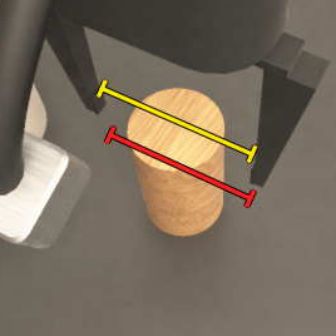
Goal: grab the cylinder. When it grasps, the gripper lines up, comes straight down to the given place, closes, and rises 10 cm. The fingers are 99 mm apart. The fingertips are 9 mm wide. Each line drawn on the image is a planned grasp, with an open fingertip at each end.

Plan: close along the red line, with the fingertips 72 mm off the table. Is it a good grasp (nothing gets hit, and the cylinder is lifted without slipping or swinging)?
Yes
